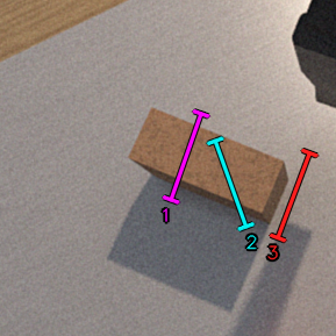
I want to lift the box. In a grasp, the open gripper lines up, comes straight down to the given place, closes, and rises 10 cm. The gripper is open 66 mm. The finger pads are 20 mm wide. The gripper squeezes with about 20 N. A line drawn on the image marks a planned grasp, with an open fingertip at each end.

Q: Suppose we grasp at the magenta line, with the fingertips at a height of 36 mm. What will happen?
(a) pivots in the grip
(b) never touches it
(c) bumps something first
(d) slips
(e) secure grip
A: e
